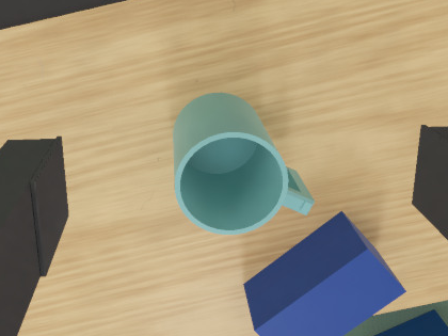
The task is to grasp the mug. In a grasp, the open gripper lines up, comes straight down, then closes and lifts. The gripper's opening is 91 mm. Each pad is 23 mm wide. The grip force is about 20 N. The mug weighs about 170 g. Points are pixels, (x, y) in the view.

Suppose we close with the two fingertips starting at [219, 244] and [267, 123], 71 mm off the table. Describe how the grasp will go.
It's held firmly, and lifts cleanly.
